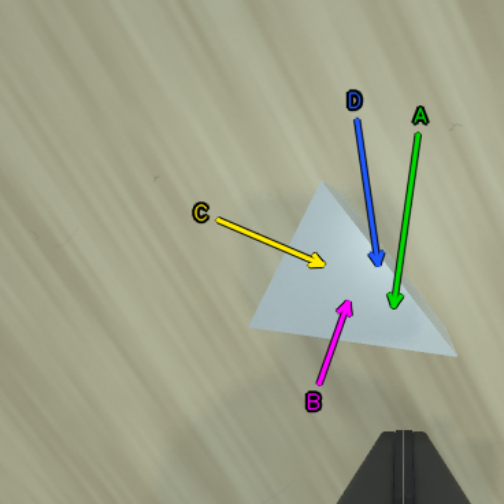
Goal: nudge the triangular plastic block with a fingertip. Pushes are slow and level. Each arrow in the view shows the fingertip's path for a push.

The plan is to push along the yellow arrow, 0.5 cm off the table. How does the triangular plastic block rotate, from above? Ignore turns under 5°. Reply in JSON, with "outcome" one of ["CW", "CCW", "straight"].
{"outcome": "straight"}
